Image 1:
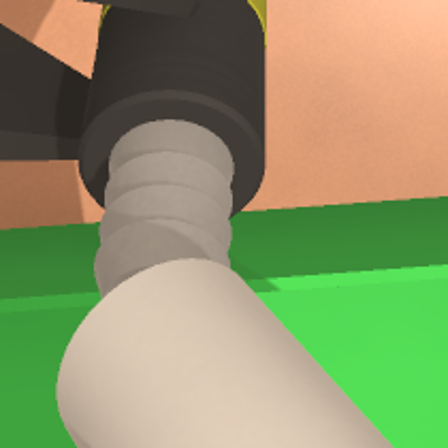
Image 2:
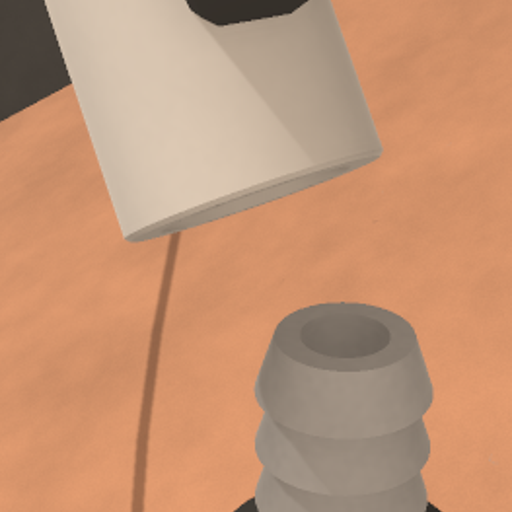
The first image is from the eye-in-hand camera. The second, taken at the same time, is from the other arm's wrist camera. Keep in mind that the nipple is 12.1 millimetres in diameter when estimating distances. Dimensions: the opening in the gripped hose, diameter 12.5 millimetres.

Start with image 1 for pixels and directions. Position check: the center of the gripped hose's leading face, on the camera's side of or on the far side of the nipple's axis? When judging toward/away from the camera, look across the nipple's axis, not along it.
camera's side
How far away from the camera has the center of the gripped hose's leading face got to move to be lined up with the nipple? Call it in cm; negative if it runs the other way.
+0.59
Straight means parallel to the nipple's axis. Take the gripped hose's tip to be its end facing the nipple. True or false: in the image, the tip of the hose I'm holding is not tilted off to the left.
False
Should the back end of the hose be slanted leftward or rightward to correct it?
It should be slanted leftward.
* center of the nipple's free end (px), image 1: (159, 305)
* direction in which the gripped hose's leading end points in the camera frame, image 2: [0.33, 0.94, -0.07]
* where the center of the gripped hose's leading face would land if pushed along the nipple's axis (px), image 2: (257, 344)
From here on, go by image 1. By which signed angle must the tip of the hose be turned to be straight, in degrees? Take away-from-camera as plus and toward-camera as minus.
-14°
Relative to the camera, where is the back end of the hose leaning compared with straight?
Toward the camera
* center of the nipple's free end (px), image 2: (345, 335)
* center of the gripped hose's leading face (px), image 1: (159, 355)
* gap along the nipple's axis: 1.02 cm
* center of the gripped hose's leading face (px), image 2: (256, 199)
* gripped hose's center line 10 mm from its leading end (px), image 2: (205, 49)
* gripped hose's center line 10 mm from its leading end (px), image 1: (220, 438)
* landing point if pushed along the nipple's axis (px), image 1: (167, 255)
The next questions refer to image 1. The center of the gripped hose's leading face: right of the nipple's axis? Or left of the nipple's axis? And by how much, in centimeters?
right, 0.03 cm
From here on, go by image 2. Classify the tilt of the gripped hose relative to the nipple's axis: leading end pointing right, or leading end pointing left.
right
